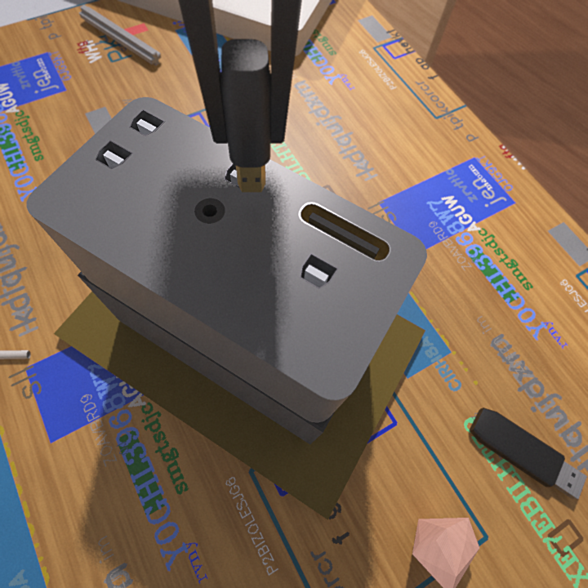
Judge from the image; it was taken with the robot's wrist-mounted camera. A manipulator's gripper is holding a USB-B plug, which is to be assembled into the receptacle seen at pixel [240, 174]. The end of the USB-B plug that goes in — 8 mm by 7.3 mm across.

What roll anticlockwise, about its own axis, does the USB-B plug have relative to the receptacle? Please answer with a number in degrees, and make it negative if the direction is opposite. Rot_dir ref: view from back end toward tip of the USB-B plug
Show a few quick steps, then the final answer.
Across its tip, its midline runs from (237, 182) to (265, 182)
Matched to the receptacle, that would run from (240, 175) to (263, 188)
So it's rolled about 34° anticlockwise
=> +34

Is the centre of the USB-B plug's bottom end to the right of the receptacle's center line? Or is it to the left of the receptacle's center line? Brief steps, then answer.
Tip at (251, 182), receptacle at (240, 174)
Gap along the axis ≈ 9.3 mm
Pushed straight in, it lands at (252, 201)
Its miss has a component of 10.4 px to the right
Scale that way ≈ 3.23 px/mm
Offset = 10.4 / 3.23 = 3.2 mm
=> right

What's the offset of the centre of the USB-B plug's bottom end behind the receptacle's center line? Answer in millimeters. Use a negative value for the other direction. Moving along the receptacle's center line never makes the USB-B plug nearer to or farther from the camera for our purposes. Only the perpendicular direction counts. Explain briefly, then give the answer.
Tip at (251, 182), receptacle at (240, 174)
Gap along the axis ≈ 9.3 mm
Pushed straight in, it lands at (252, 201)
Its miss has a component of 27.4 px toward the viewer
Scale that way ≈ 2.63 px/mm
Offset = 27.4 / 2.63 = 10.4 mm
=> -10.4
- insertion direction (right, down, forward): [-0.05, 0.40, 0.92]
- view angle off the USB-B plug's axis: 38°
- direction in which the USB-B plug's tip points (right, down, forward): [-0.05, 0.40, 0.92]
